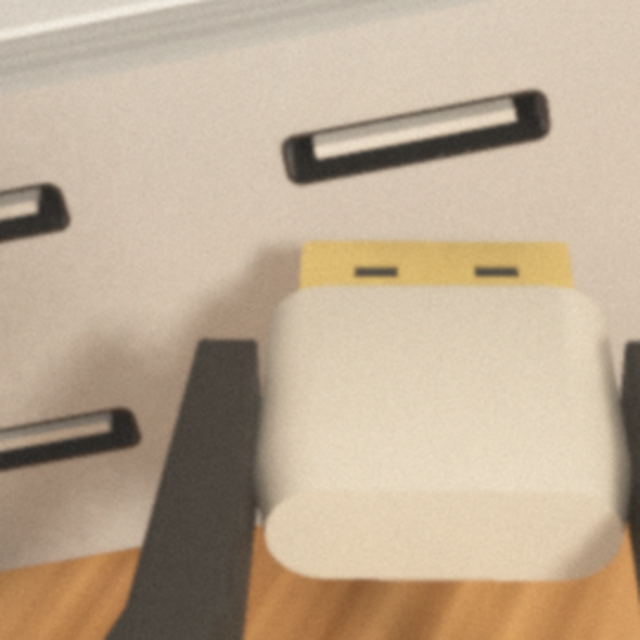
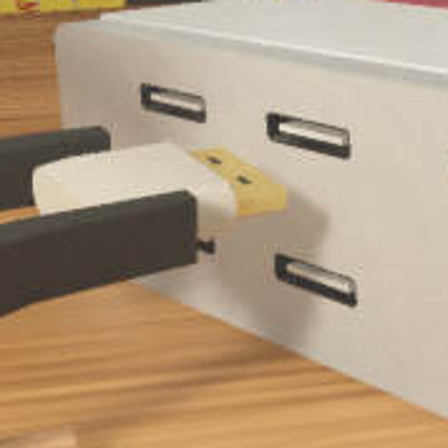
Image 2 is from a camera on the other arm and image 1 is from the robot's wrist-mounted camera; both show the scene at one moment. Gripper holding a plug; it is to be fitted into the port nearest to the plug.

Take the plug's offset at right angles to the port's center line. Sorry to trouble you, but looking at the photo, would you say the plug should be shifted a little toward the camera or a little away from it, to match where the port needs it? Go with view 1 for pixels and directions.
toward
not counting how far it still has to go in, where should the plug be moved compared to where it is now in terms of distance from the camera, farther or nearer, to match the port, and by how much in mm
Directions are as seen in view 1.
nearer, 5.9 mm
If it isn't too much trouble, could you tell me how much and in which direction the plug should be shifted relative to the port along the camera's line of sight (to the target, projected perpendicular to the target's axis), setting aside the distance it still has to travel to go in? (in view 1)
5.9 mm toward the camera
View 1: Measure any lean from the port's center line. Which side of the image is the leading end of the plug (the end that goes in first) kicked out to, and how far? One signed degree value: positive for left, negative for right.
-5°
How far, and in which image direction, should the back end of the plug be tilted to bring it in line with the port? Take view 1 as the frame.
5° to the right
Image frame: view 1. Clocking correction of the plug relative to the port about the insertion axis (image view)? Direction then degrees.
CCW 9 deg
